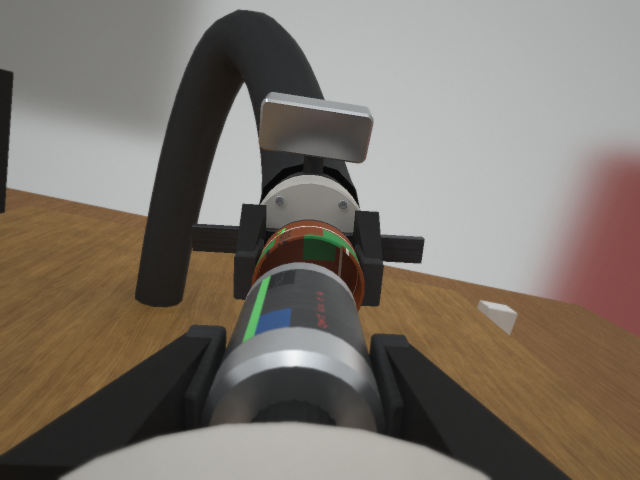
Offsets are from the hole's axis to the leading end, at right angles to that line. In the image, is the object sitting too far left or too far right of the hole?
Left
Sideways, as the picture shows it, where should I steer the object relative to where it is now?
Further right
